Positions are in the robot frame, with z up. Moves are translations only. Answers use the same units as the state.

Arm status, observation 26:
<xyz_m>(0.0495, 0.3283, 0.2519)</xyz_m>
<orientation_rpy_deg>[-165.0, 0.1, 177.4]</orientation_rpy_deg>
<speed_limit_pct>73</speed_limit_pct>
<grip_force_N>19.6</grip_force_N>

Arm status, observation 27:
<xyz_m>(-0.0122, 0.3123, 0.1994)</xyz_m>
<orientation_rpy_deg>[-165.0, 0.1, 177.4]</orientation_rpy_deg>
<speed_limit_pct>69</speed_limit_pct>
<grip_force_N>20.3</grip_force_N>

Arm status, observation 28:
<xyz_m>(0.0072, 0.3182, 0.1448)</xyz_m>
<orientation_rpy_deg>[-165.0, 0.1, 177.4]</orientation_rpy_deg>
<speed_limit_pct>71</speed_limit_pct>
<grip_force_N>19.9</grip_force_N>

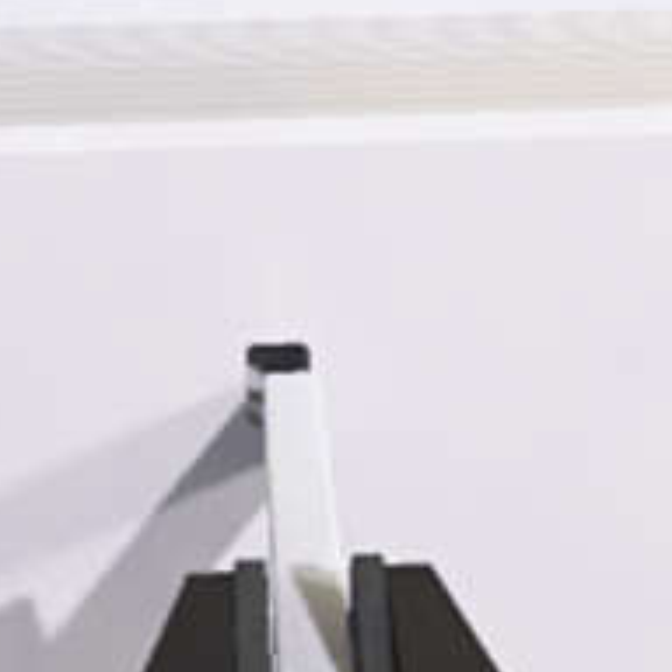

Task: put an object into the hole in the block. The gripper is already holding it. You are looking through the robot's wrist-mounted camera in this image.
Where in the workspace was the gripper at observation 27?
(-0.0122, 0.3123, 0.1994)
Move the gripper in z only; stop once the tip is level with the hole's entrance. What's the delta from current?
(0.0000, 0.0000, -0.0008)
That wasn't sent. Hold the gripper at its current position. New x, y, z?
(0.0072, 0.3182, 0.1448)
